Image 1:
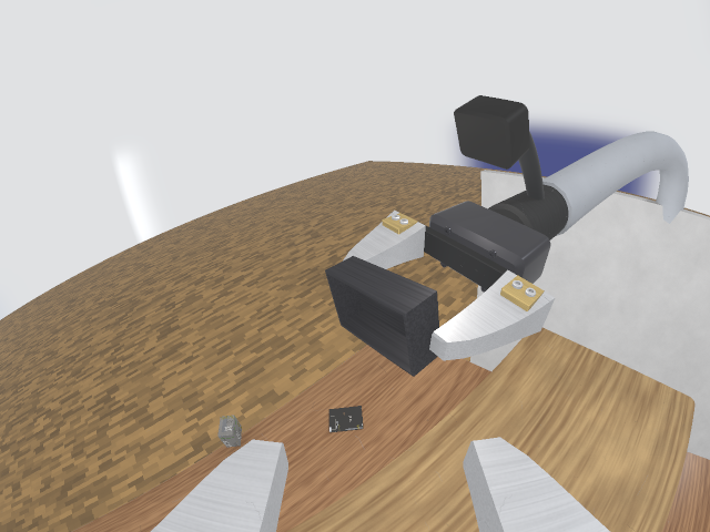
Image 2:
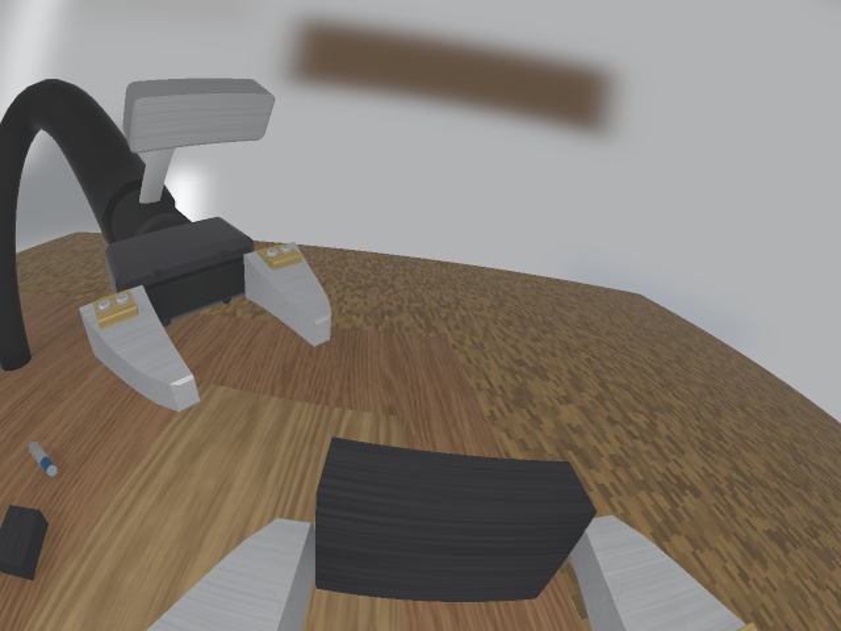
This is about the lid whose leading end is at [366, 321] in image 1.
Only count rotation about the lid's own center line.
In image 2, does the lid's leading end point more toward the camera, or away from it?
away
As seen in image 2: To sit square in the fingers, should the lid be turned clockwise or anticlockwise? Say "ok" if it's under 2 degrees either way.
anticlockwise
